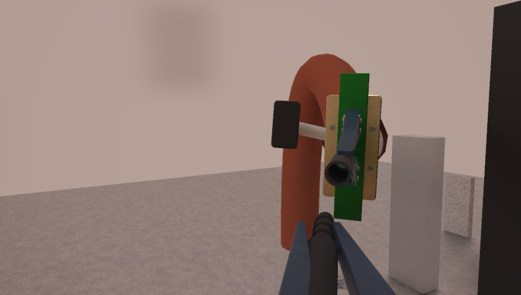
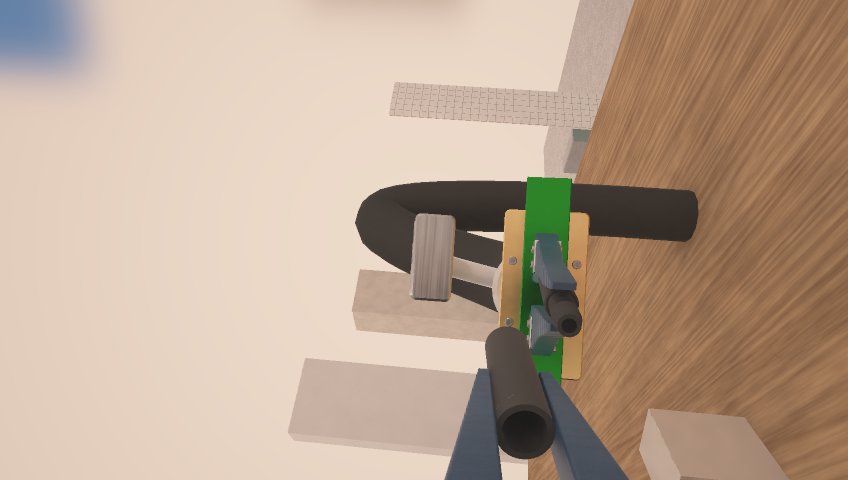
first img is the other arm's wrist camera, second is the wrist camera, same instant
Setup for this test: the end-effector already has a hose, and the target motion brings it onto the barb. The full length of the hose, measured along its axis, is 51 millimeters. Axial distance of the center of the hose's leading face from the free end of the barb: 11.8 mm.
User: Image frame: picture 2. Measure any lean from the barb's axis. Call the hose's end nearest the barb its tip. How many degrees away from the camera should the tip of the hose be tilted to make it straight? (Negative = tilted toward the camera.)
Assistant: 5°

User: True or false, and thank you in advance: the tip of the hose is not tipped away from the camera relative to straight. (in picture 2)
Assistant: True

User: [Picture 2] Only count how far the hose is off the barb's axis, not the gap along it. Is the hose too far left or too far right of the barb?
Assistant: left

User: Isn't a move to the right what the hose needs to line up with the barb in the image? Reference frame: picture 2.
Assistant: Yes

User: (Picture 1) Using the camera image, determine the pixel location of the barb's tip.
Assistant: (325, 219)

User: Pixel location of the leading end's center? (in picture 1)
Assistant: (337, 173)

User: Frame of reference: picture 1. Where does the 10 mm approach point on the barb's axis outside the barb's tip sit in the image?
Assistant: (326, 211)

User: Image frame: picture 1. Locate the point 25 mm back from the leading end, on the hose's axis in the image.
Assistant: (341, 166)

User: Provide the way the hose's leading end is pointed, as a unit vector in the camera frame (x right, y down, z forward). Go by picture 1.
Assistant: [-0.29, 0.10, -0.95]

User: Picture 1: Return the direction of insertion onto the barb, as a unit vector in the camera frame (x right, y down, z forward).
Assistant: [-0.23, 0.20, -0.95]

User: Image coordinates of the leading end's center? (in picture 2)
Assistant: (506, 346)

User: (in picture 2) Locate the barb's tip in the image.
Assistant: (569, 325)

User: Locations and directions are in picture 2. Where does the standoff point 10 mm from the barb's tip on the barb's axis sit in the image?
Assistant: (572, 334)

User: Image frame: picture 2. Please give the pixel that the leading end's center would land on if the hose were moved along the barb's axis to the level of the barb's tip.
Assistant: (506, 335)

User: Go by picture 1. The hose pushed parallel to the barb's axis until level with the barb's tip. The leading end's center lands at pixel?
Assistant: (337, 180)

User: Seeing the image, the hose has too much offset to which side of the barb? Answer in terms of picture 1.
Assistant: The right

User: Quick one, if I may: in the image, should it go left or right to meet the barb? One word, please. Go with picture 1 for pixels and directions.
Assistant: left
